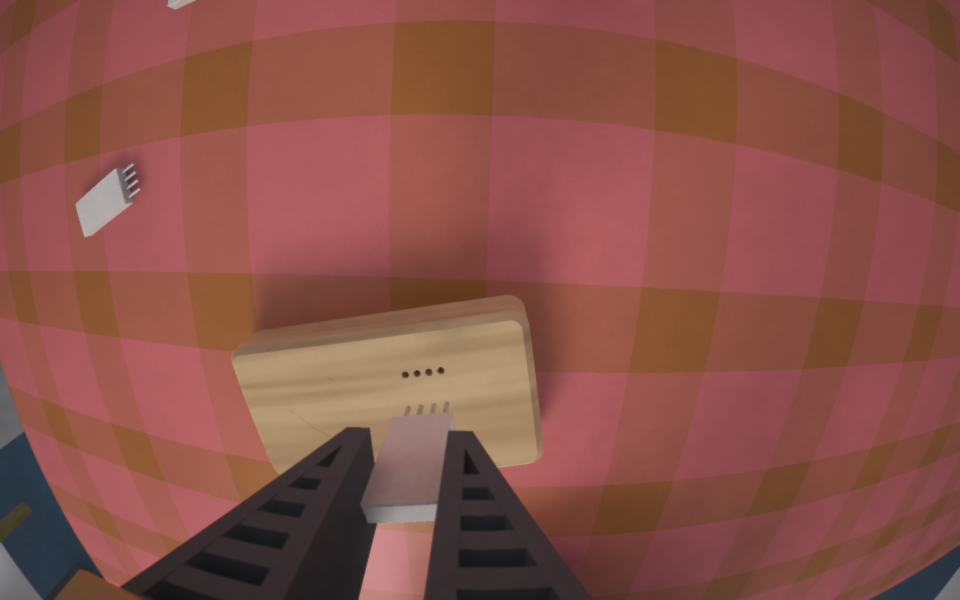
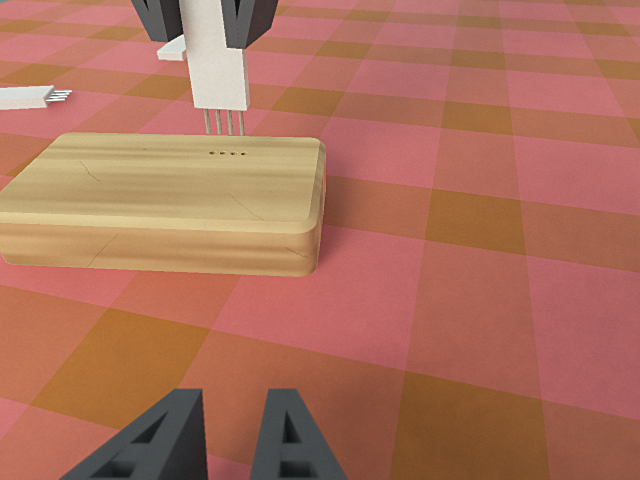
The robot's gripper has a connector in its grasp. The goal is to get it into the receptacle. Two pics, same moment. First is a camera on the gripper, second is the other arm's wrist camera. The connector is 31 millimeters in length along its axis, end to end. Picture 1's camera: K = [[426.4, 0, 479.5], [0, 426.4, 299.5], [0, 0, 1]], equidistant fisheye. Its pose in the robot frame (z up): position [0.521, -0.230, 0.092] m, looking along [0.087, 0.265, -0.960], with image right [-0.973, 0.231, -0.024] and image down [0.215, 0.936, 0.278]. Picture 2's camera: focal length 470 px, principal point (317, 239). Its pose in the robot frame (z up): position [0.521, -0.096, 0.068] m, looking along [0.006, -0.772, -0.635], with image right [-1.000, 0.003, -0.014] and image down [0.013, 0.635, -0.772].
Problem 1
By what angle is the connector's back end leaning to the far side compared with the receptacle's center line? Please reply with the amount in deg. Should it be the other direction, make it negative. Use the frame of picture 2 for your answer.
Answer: +1.1
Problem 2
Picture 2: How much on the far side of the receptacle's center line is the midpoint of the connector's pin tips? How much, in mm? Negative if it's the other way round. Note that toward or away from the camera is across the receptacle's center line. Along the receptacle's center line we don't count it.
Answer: -4.1
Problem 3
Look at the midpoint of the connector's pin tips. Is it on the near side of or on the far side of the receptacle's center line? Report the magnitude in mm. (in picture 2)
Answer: 4.1 mm to the near side
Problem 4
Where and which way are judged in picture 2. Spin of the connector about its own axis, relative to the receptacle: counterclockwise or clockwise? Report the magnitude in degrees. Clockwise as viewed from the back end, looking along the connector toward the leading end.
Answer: 0.8 deg clockwise
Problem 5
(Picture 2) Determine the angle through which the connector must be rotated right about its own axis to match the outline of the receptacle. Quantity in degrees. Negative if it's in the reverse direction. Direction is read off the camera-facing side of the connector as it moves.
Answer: +0.8
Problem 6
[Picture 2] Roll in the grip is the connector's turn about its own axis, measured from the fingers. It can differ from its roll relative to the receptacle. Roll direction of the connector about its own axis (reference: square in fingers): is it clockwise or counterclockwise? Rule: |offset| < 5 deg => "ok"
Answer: Counterclockwise
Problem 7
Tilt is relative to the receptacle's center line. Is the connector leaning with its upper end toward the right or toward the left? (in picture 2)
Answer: Its upper end is leaning toward the right.
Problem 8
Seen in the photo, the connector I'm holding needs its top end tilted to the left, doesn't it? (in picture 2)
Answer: Yes
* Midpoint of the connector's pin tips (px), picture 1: (427, 405)
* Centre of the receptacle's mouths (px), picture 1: (422, 372)
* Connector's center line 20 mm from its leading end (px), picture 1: (413, 466)
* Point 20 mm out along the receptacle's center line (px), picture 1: (405, 425)
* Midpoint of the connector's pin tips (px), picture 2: (225, 133)
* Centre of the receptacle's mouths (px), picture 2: (228, 152)
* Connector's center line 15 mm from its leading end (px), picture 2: (218, 65)
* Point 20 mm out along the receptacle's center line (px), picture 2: (216, 69)
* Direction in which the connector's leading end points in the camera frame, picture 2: [-0.02, 0.79, 0.61]
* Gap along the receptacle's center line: 7.0 mm
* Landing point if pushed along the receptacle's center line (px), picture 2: (229, 161)
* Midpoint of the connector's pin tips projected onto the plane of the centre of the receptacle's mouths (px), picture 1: (432, 389)
